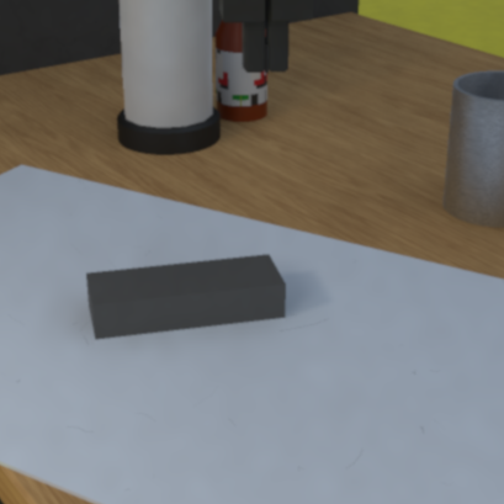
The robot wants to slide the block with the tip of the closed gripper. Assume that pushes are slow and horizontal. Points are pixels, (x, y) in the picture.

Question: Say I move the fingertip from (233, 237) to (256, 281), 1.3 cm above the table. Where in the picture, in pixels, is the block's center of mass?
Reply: (185, 295)

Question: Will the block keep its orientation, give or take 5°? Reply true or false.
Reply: false
